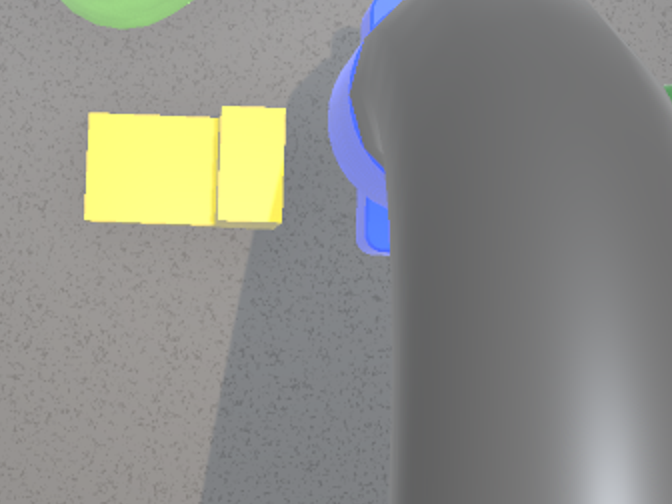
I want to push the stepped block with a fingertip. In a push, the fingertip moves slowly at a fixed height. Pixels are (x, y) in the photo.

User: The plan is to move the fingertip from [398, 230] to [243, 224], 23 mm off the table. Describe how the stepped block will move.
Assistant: It slides, and turns clockwise by about 15° (seen from above).
